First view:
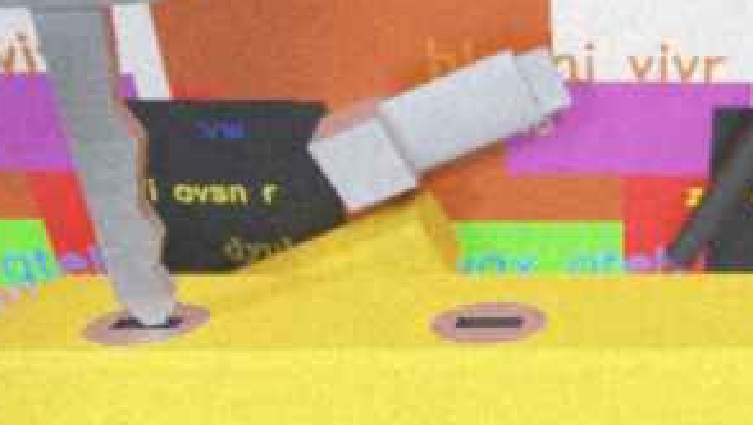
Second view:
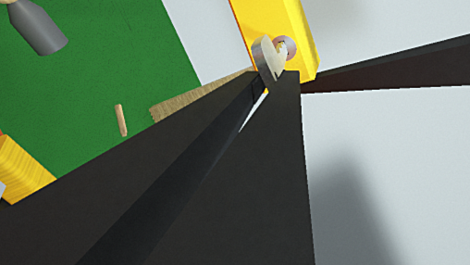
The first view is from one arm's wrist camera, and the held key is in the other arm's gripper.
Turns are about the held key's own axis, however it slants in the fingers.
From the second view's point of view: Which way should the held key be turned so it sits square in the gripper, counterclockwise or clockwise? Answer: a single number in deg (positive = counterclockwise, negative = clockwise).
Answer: -21
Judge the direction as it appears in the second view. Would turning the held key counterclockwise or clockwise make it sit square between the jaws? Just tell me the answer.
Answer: Clockwise
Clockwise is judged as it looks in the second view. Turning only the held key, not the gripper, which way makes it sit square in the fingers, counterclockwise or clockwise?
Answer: Clockwise
